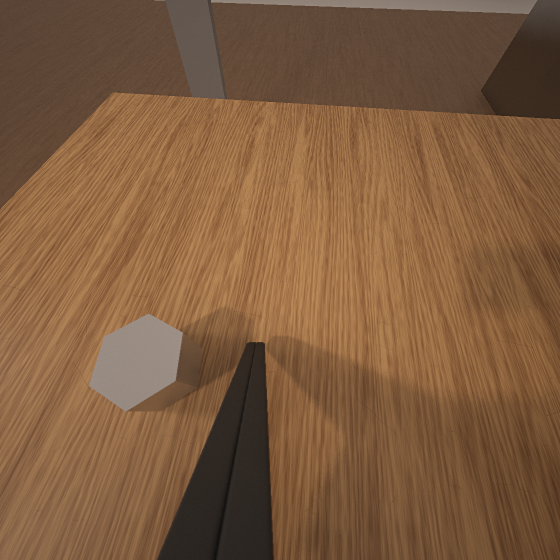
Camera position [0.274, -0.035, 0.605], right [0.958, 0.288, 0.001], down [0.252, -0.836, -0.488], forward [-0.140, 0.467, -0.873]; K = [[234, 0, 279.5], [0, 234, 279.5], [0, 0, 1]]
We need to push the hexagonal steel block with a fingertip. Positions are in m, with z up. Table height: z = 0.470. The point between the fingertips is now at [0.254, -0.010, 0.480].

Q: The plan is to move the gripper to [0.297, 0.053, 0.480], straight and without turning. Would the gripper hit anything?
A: No

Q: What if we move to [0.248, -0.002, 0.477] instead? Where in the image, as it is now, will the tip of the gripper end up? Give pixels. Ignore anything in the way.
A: [252, 331]

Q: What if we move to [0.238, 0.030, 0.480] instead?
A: [254, 276]
